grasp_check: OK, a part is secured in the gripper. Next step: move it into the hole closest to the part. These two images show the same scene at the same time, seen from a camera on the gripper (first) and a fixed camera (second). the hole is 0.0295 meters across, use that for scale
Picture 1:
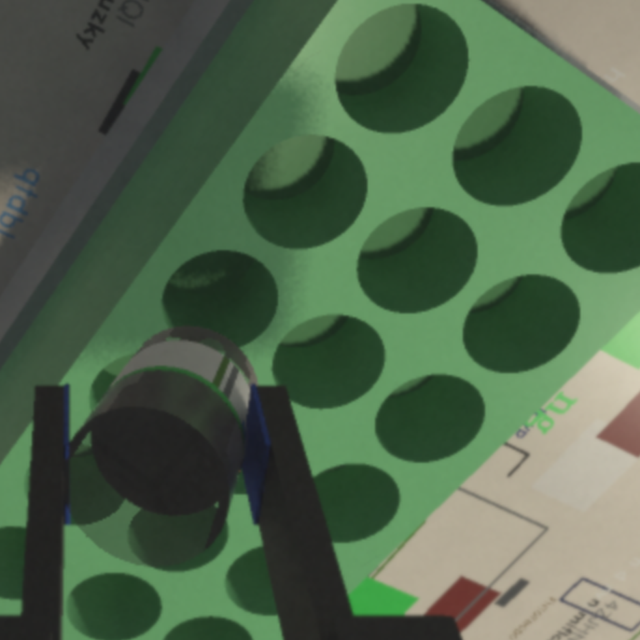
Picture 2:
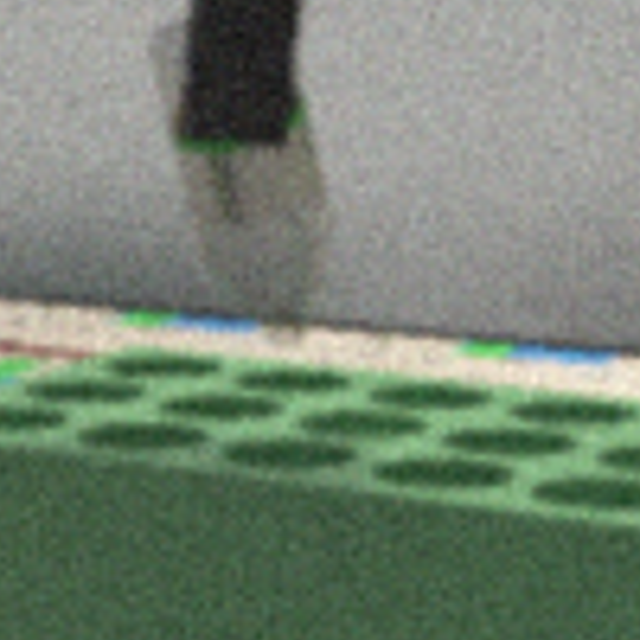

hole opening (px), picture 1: (219, 302)
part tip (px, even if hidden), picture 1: (209, 352)
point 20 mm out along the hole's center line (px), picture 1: (231, 344)
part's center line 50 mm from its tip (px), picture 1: (166, 440)
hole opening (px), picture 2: (288, 454)
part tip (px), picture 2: (288, 341)
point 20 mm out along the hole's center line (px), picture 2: (290, 358)
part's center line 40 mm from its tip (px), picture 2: (248, 164)
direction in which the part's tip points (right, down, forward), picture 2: [0.21, 0.82, 0.53]
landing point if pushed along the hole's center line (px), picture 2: (287, 460)
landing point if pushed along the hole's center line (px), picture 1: (197, 299)
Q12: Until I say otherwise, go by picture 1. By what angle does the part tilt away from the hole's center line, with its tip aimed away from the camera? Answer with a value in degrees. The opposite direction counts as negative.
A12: 18
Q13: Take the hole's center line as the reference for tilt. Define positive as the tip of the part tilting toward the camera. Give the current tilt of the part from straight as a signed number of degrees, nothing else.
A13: -18
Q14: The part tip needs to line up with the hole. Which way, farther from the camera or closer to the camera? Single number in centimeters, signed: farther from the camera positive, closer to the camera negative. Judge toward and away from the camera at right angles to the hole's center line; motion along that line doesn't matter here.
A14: 0.24
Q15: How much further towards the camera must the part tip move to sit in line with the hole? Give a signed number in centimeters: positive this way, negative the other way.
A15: -0.24
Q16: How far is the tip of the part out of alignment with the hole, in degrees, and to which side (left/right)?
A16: 12 degrees, right
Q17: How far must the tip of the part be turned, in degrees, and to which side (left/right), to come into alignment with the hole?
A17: 12 degrees, left
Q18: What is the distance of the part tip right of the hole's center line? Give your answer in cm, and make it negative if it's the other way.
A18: -0.54
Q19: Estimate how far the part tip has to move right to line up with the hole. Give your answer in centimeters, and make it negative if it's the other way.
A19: 0.54
